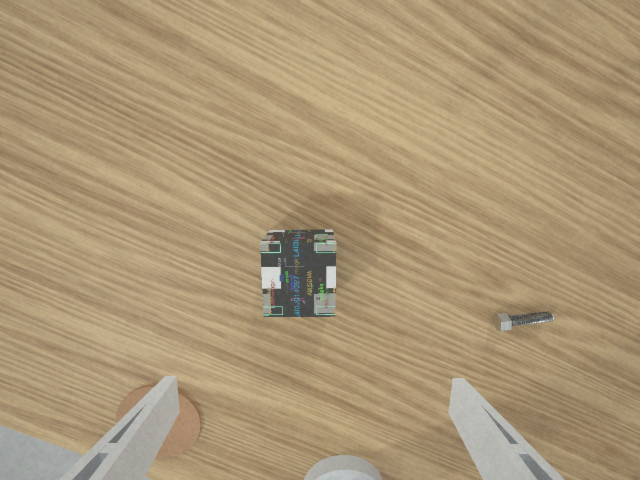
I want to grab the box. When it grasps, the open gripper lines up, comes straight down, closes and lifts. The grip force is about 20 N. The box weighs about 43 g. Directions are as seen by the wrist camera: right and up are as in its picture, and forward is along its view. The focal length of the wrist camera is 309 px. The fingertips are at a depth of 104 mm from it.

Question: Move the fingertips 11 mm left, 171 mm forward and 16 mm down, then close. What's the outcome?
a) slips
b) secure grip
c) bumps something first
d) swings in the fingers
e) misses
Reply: e

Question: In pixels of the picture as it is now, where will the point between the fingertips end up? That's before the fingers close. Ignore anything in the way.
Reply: [306, 316]

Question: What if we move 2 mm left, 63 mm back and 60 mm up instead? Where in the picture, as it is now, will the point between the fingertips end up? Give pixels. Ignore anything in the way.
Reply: [296, 180]

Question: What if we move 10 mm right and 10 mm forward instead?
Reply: [343, 380]
